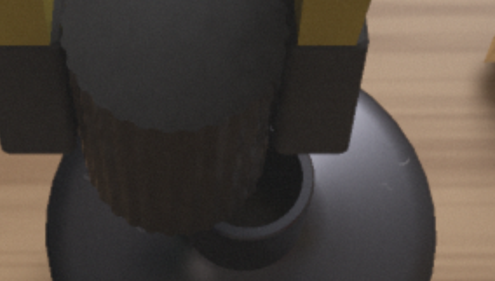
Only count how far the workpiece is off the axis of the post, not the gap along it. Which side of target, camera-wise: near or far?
Near.
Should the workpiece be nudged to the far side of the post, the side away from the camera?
Yes
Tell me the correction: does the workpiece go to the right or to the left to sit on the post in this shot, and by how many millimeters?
To the right, 10.4 millimeters
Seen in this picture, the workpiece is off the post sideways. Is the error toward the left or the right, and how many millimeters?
Toward the left, 10.4 mm
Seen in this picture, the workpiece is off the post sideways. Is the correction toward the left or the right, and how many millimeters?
Toward the right, 10.4 mm
